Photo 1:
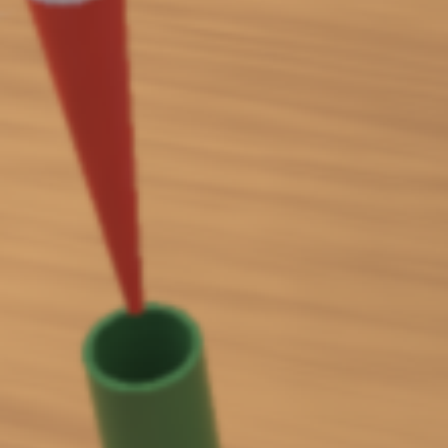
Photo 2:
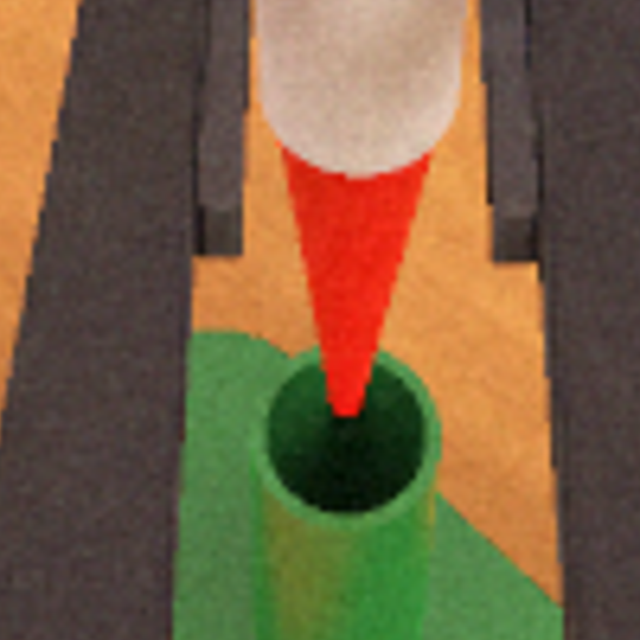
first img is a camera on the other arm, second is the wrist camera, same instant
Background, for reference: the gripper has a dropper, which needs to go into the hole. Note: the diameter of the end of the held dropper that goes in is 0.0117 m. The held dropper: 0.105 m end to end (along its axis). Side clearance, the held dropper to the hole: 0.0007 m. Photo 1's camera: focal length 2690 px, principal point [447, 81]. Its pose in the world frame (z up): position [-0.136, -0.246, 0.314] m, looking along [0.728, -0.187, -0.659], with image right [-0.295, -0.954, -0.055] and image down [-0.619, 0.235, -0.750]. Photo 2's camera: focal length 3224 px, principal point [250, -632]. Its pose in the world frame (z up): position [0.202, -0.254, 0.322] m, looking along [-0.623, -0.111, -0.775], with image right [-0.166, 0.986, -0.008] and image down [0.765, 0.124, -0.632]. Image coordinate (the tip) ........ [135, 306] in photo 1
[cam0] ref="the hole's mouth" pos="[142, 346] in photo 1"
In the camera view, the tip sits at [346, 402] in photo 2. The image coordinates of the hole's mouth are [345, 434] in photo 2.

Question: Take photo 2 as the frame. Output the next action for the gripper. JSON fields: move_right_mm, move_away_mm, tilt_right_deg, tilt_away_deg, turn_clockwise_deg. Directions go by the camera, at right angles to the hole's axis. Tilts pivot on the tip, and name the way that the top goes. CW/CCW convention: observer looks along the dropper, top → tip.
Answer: {"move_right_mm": 0.1, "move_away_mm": 0.1, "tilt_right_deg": 0, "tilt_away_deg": 0, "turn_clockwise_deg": 0}
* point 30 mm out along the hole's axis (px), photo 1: [109, 174]
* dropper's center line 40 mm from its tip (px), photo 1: [89, 66]
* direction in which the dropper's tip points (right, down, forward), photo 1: [0.06, 0.75, 0.66]
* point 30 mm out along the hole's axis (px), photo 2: [351, 281]
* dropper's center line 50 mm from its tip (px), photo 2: [357, 116]
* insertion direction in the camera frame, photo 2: [0.01, 0.63, 0.77]
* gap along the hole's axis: 7.1 mm
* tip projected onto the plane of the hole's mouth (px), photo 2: [344, 435]
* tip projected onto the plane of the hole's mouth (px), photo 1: [142, 345]
